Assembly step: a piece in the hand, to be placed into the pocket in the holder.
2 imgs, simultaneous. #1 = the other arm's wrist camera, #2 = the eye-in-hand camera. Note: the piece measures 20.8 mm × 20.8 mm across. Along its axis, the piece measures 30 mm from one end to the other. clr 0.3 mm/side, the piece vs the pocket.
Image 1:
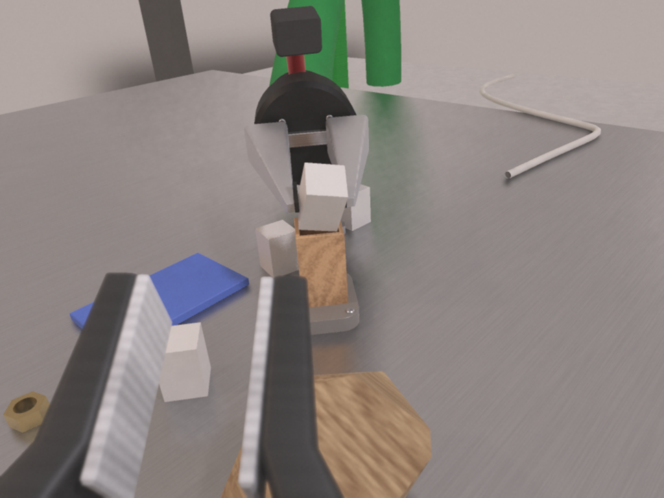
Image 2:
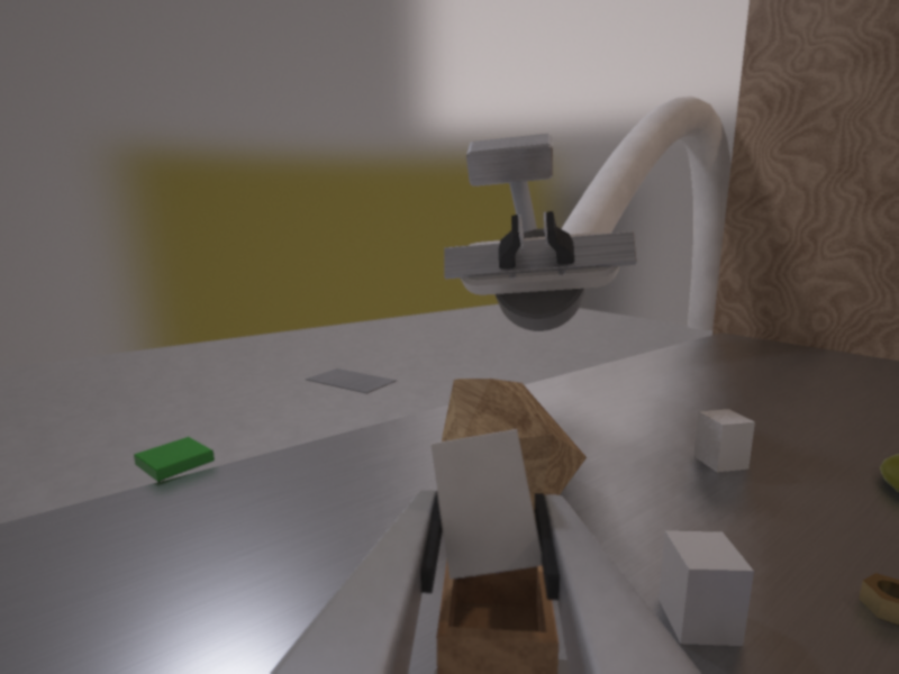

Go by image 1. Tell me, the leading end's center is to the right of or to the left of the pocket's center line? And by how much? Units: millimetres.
left, 0.2 mm

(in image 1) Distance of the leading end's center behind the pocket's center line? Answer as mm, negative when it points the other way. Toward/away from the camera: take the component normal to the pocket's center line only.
-1.5

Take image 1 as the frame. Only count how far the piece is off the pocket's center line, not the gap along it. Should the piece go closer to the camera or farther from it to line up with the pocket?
Farther

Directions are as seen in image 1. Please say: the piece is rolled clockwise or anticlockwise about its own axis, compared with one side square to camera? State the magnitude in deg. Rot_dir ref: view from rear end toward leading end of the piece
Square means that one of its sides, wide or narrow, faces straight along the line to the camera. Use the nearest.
anticlockwise, 15 degrees

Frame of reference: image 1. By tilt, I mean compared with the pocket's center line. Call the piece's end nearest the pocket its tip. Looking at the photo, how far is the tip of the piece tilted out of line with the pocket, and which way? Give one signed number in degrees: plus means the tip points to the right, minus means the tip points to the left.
-12°

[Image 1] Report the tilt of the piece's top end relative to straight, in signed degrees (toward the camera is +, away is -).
+29°

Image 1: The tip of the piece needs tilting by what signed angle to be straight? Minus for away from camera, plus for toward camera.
+29°
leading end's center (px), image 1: [316, 215]
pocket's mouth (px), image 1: [318, 225]
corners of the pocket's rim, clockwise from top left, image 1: [298, 218], [335, 215], [339, 231], [299, 235]
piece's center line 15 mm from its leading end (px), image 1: [321, 197]
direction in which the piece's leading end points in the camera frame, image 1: [-0.18, 0.54, 0.82]
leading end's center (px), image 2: [497, 564]
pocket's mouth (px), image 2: [496, 593]
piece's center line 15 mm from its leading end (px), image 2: [486, 498]
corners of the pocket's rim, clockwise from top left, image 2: [455, 561], [537, 565], [546, 632], [448, 626]
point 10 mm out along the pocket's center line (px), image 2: [496, 556]
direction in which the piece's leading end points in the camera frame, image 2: [0.15, 0.94, -0.29]
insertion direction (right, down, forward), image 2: [0.01, 0.98, 0.22]
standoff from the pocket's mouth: 7.0 mm
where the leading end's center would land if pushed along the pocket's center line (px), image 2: [497, 589]
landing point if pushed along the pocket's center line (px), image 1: [317, 226]
